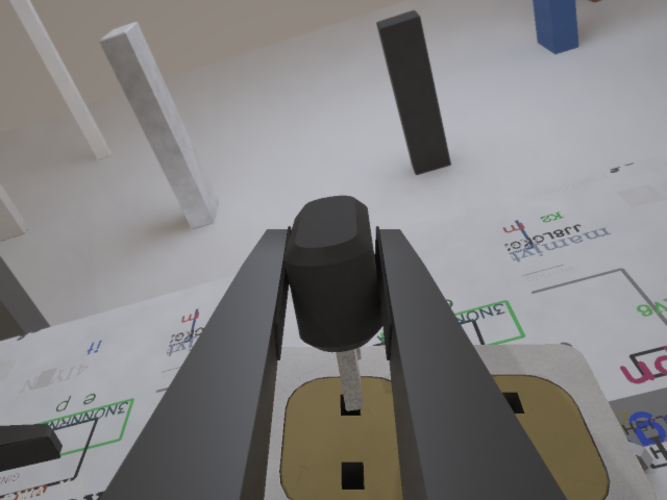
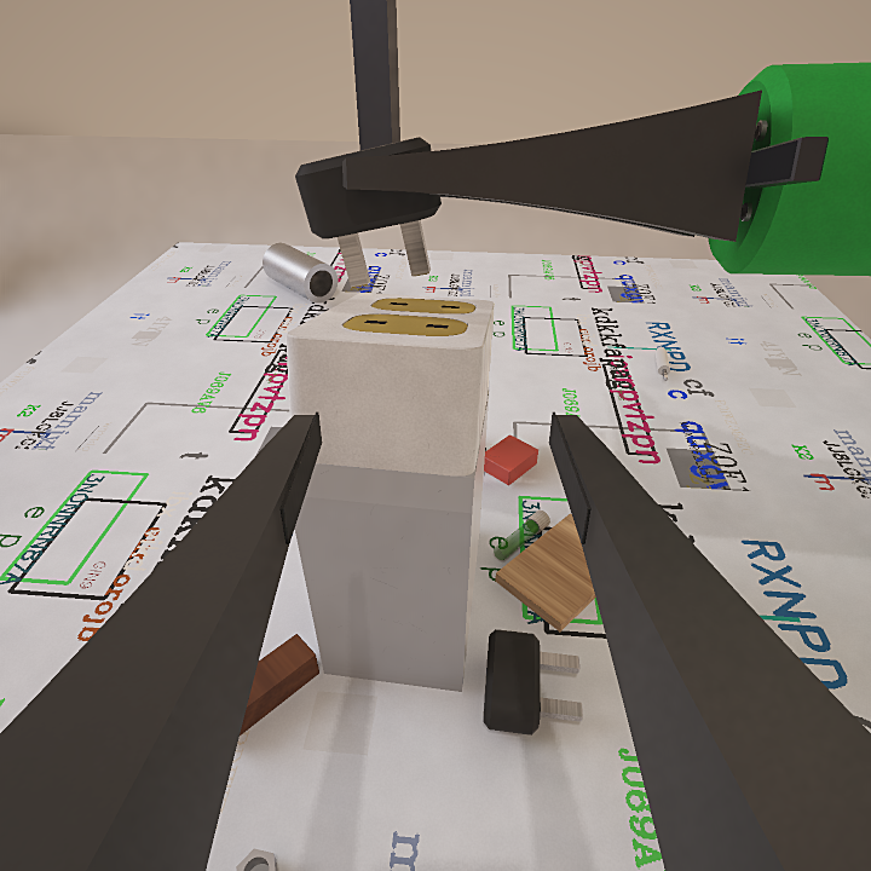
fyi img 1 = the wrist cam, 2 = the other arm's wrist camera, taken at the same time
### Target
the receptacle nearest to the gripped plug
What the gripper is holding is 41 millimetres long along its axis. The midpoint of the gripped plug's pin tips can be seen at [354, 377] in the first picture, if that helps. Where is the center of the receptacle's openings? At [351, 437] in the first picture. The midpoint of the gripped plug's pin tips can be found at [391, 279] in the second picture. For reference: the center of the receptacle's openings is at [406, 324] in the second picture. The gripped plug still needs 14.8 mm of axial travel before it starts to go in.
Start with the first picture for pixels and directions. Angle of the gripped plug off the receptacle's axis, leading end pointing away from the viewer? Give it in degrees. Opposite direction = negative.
-13
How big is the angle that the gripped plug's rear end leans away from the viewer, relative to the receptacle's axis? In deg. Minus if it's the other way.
13
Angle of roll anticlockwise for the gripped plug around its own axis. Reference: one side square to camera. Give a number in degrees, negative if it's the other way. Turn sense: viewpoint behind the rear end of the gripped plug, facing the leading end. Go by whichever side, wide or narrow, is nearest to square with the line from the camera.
-4
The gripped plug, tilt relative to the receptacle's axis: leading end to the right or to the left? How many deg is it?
9° right
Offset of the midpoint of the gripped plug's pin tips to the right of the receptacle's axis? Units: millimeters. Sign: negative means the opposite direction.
1
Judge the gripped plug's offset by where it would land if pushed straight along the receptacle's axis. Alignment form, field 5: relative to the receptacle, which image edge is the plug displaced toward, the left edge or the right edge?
Right edge
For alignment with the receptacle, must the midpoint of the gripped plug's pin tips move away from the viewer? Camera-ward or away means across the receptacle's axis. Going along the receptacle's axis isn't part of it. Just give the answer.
no
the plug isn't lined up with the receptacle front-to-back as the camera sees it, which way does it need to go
forward, toward the camera
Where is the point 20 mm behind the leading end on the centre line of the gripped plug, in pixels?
[342, 303]
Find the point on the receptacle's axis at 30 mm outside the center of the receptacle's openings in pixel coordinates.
[351, 347]
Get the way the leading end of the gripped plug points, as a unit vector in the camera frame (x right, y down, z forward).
[0.16, 0.93, 0.32]
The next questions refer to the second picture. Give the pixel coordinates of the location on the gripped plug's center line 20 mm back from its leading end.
[376, 220]
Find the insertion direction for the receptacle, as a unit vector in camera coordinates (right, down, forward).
[-0.04, 0.93, 0.37]
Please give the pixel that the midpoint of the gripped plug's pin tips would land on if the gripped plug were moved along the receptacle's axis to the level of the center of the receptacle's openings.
[390, 322]
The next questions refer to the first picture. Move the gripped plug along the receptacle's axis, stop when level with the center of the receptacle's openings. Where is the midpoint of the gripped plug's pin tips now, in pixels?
[354, 419]
